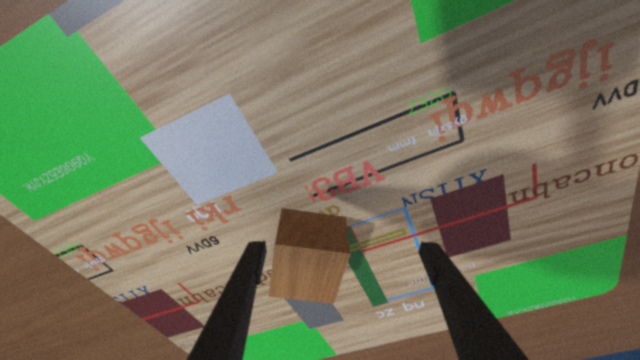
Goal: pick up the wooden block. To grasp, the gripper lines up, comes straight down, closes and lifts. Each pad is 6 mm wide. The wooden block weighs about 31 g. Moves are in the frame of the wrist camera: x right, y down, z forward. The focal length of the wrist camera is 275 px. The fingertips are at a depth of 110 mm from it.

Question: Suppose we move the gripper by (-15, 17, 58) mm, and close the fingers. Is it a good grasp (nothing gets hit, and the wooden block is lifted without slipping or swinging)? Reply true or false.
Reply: true
